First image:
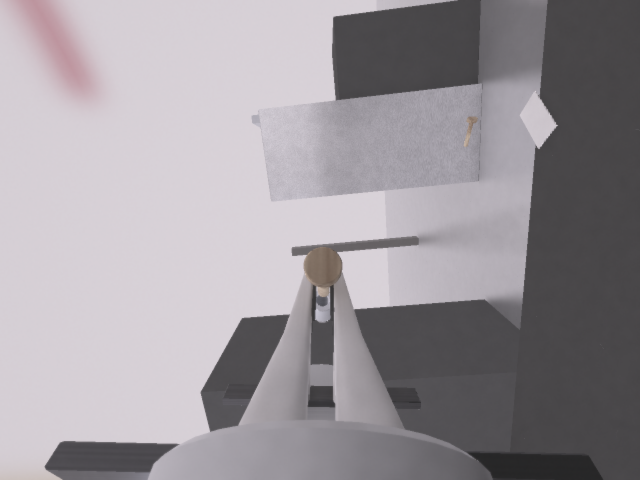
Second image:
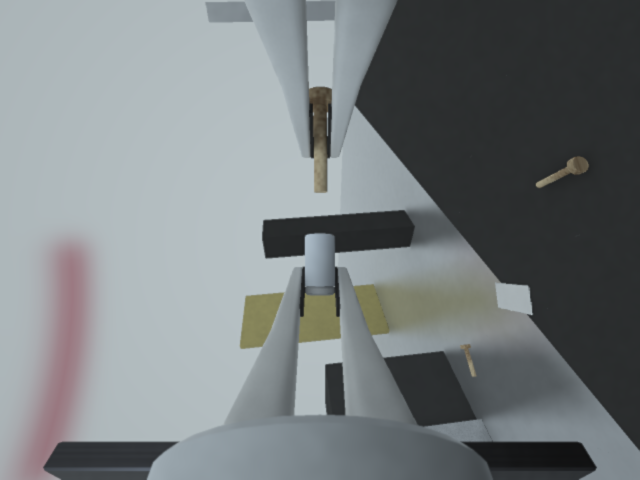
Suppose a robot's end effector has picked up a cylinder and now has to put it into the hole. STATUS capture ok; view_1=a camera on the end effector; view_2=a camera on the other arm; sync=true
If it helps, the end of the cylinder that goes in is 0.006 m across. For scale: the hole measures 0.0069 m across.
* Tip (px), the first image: (323, 291)
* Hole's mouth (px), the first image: (322, 300)
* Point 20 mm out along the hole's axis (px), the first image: (322, 287)
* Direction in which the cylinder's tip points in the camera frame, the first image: [0.02, 0.39, 0.92]
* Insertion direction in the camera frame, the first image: [0.00, 0.50, 0.86]
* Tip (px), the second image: (320, 192)
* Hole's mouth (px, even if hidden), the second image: (320, 235)
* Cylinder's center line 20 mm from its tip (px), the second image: (320, 147)
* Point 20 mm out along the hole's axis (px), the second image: (320, 192)
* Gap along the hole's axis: 19 mm
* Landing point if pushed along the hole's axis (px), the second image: (320, 235)
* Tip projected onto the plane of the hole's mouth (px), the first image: (323, 303)
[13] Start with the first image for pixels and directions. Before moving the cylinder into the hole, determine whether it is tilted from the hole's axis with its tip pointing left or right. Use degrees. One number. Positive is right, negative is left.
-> 1
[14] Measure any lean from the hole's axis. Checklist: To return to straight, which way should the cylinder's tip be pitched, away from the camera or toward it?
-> The tip should be pitched 8° toward the camera.
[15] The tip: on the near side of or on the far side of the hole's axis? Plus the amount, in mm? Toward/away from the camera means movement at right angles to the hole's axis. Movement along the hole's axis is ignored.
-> Near side, 2 mm
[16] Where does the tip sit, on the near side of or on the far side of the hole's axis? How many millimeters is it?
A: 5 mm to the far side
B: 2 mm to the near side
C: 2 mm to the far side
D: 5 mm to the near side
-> B
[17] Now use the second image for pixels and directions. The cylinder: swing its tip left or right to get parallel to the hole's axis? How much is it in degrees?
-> Left, 1°
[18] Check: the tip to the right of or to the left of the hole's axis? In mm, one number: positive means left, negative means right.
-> 0
